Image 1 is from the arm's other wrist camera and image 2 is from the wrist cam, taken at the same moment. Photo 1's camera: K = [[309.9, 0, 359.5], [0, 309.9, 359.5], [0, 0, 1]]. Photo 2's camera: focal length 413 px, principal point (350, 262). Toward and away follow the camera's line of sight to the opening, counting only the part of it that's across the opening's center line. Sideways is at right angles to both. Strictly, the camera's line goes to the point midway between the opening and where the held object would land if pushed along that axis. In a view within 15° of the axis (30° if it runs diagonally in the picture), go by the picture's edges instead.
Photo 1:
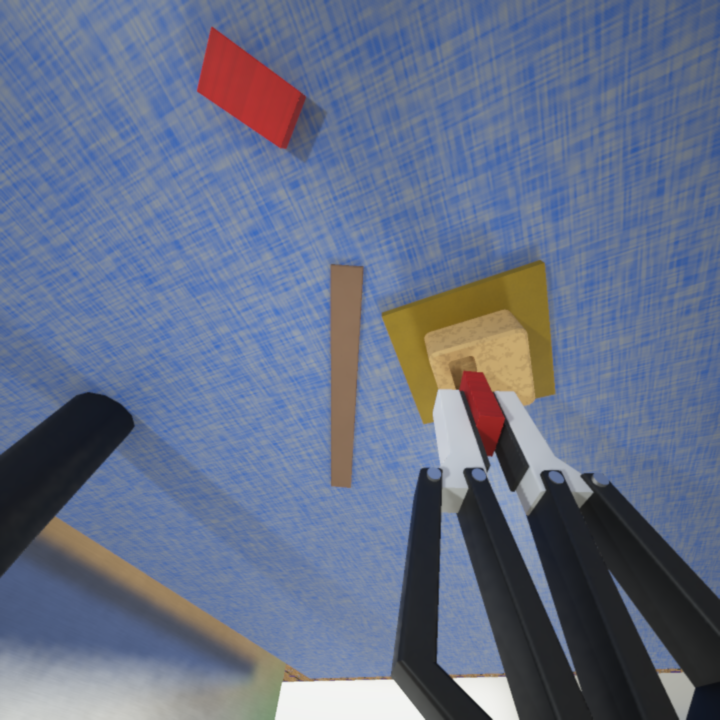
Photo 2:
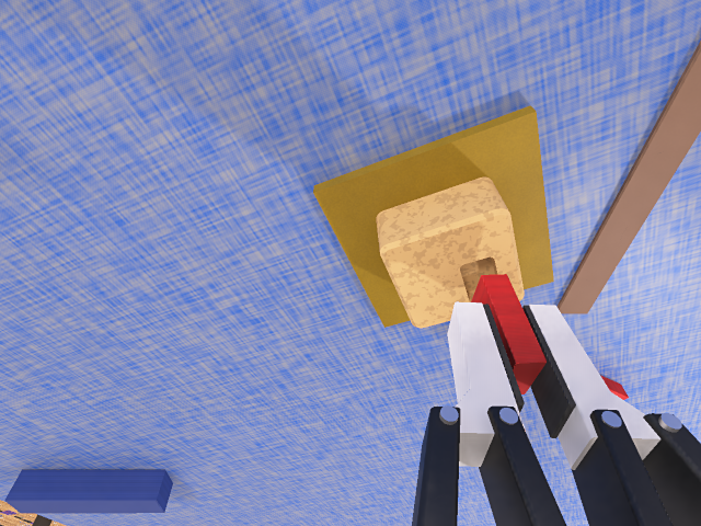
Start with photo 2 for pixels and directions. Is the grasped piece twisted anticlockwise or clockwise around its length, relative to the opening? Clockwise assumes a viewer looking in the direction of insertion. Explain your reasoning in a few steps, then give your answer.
Across its tip, its midline runs from (473, 293) to (499, 292)
Matched to the opening, that would run from (473, 296) to (499, 289)
So it's rolled about 23° clockwise
Answer: clockwise
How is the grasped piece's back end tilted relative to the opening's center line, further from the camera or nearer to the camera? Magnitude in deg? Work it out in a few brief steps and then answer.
If it were straight, the grasped piece would be seen about 48° from end-on
It's seen about 54° from end-on
Its back end leans 54 - 48 = 6° further from the camera, so its tip points nearer to the camera
Answer: further, 6 deg
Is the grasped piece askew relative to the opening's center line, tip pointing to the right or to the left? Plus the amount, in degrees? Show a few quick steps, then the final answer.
Tip at (486, 293)
30 mm back along its center line: (514, 362)
If it were straight, that would be at (511, 358)
The difference has a component of 1.0 px to the right
At about 3.19 px/mm, that's 1.0 / 3.19 = 0.3 mm
Its back end leans asin(0.3 / 30) = 1° that way, so its tip points to the left
Answer: left, 1 deg
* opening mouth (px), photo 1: (465, 376)
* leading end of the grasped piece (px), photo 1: (469, 388)
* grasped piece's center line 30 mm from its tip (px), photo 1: (482, 427)
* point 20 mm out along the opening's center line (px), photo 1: (474, 401)
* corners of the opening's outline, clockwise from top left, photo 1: (447, 362), (473, 354), (482, 390), (457, 396)
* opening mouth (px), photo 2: (481, 282)
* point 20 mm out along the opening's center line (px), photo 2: (496, 320)
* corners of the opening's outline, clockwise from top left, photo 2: (458, 266), (493, 255), (503, 297), (471, 306)
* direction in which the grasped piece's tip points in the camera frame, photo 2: [-0.07, -0.71, 0.70]
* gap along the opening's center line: 7.9 mm
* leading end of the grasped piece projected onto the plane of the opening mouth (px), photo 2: (481, 278)
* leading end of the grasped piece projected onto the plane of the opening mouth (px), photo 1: (465, 379)
